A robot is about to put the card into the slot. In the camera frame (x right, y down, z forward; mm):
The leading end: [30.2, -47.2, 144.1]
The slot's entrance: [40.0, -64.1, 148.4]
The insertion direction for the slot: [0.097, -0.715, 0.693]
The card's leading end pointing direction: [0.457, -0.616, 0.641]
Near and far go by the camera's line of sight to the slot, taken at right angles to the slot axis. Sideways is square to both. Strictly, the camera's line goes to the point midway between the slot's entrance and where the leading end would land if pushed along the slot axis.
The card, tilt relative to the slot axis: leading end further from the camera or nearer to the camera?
Further
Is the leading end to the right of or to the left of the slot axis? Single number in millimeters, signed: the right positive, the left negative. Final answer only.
-11
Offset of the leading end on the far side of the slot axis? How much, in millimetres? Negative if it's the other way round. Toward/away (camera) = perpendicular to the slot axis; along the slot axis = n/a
6
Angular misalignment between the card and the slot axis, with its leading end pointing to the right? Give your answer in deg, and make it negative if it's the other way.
20
